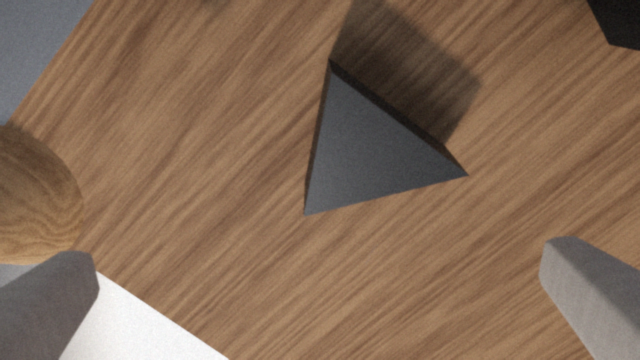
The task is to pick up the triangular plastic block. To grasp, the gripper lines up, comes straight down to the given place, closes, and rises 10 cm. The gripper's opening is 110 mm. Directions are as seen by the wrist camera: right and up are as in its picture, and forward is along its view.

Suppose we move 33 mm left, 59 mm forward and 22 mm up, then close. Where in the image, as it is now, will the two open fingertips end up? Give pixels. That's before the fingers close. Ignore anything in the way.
[83, 182] and [377, 174]

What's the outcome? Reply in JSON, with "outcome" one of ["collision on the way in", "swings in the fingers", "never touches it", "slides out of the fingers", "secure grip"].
{"outcome": "collision on the way in"}
